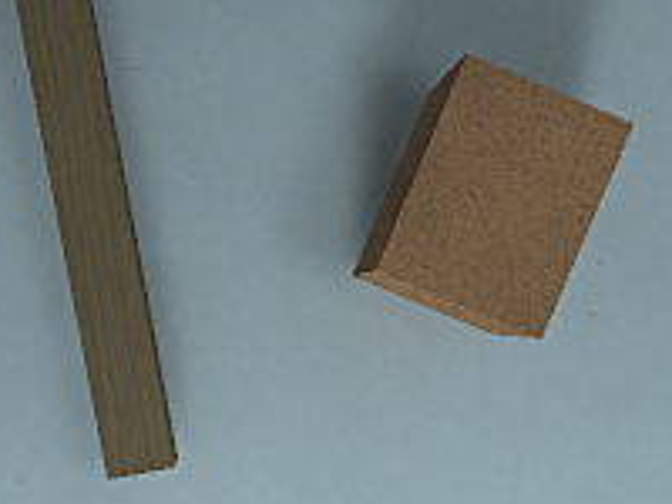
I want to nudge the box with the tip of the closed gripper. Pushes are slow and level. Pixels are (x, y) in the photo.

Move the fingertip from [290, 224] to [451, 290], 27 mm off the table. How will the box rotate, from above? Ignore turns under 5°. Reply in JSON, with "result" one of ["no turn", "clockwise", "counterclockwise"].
{"result": "counterclockwise"}
